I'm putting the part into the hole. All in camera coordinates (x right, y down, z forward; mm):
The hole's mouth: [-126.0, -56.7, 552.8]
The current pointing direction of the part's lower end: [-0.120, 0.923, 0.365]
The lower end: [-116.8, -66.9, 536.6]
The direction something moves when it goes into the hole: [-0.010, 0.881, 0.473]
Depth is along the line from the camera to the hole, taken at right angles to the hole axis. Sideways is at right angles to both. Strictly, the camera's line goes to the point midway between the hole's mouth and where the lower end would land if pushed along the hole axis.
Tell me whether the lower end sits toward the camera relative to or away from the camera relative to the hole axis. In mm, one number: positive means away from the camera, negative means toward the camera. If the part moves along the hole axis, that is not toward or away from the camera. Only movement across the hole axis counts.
-11.3
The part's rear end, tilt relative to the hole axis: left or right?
Right
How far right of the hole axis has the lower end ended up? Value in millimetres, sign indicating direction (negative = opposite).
6.6
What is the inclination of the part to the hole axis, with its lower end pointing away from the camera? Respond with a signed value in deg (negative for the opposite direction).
-5
